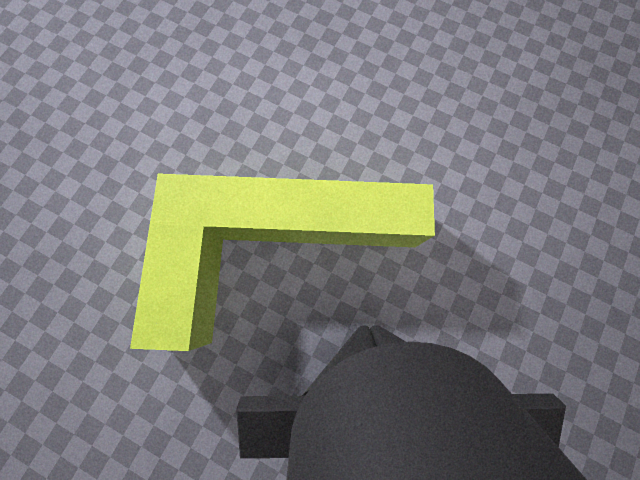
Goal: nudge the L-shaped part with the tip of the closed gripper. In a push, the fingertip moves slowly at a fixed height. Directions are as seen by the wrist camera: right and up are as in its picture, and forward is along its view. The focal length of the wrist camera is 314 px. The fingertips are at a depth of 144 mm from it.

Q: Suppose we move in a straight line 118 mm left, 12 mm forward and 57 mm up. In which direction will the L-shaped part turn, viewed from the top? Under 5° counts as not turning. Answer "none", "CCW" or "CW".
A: CW

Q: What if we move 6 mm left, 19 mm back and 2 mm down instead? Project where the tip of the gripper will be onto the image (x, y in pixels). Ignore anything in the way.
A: (362, 353)
